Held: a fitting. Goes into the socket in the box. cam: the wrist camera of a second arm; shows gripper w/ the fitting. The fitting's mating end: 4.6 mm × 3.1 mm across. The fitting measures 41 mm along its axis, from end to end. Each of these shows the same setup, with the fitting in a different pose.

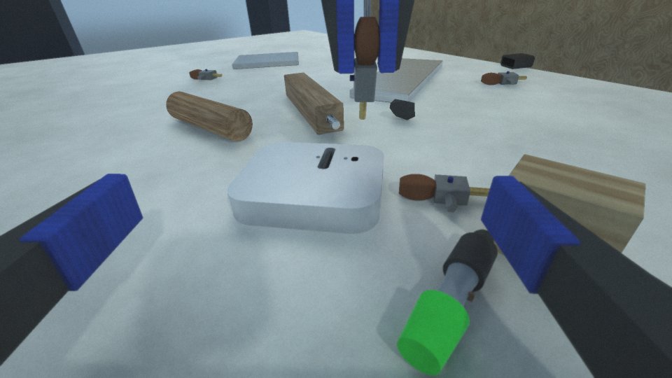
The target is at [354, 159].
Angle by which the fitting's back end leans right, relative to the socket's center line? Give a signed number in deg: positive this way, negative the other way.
+3

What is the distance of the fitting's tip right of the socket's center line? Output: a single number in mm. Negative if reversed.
+4

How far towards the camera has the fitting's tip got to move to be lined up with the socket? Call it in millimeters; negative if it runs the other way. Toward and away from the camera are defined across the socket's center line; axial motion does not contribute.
0

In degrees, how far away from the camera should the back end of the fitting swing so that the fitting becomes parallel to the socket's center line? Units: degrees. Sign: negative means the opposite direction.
+6

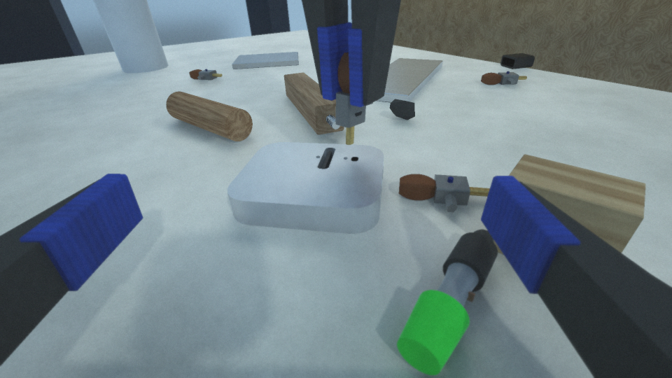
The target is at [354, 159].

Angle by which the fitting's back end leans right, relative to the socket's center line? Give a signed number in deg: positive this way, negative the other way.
+3

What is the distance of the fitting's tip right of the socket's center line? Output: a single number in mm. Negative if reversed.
-2

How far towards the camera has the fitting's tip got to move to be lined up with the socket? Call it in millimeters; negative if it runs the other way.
0

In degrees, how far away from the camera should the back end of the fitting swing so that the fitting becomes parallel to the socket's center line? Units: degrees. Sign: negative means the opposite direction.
-4

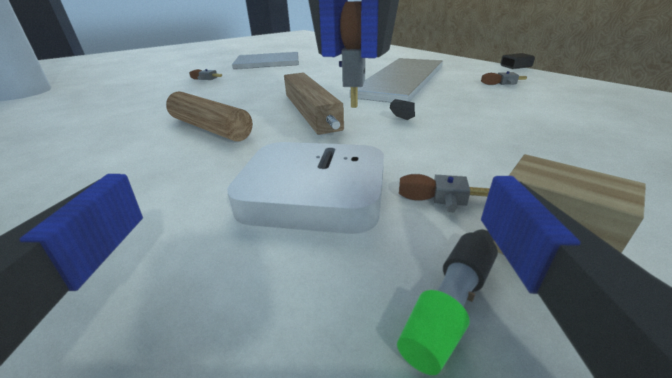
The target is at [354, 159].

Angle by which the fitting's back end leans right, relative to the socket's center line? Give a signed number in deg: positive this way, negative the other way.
0

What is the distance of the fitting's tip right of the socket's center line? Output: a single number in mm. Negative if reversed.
0

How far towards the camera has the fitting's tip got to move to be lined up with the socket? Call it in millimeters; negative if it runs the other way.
0

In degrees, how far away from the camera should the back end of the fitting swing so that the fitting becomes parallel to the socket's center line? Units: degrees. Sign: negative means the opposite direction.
0

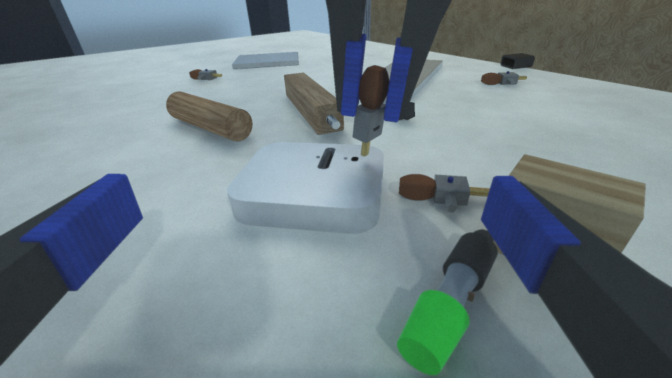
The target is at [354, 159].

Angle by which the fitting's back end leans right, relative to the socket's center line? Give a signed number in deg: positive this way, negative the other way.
+6

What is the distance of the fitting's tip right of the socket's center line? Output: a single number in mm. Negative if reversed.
+5

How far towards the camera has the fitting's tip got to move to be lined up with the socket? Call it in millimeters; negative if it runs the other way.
-3

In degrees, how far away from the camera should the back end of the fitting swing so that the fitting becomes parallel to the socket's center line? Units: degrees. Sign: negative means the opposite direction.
+4

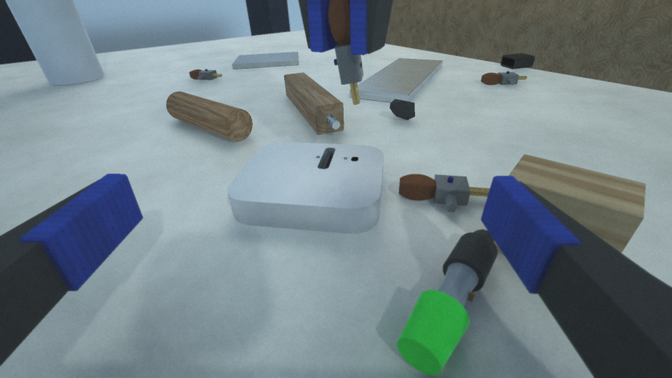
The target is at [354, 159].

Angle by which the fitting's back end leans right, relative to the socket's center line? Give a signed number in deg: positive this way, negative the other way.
-9

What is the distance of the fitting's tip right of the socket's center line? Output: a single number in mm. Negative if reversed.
+1

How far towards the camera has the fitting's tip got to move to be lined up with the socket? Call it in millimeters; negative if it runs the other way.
-3

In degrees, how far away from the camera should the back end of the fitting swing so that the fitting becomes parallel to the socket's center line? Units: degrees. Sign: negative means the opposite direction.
-1

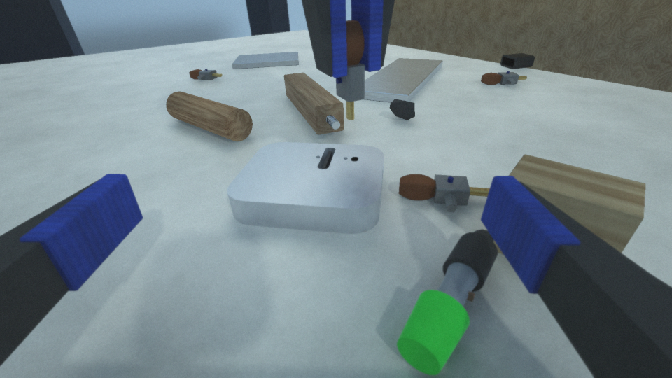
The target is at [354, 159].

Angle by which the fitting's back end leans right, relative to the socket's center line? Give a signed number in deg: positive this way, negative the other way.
0

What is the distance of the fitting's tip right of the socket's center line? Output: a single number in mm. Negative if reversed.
-2

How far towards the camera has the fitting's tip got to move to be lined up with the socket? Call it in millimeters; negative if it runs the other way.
+3

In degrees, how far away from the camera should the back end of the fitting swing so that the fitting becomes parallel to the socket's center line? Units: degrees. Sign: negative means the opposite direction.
0

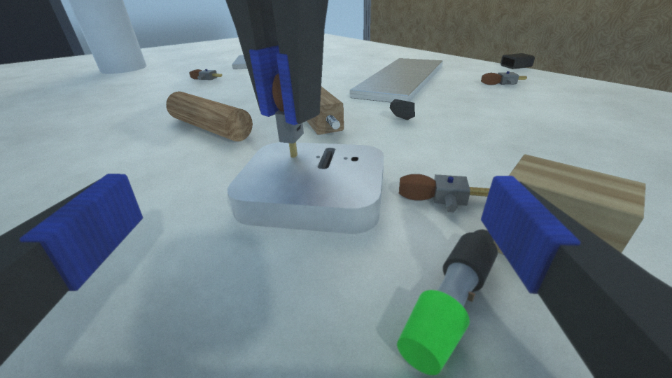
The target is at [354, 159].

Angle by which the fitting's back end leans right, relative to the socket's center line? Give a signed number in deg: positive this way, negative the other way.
0

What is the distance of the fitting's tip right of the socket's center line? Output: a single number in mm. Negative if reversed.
-31

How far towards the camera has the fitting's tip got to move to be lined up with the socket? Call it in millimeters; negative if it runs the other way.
+8

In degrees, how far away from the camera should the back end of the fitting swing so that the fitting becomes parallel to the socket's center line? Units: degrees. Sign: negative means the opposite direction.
0

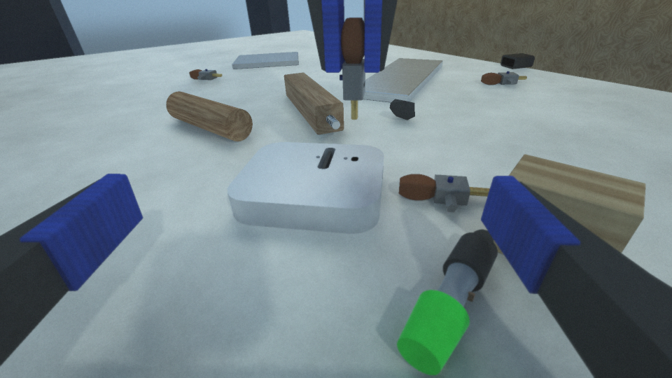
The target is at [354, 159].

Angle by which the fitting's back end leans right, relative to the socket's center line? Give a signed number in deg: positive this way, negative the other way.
0

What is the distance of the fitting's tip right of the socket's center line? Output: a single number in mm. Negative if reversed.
0

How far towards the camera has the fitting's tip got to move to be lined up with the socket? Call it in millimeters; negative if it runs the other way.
0

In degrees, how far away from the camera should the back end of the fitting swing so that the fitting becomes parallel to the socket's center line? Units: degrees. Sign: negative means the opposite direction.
0
